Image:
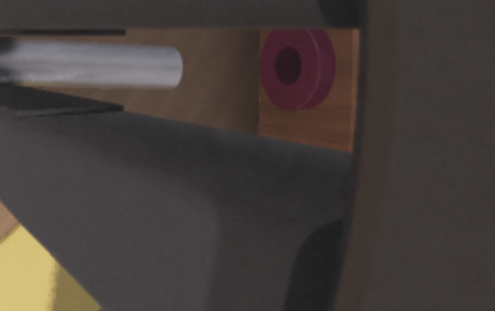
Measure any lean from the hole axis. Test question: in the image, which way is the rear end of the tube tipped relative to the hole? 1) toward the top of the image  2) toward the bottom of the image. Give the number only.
1
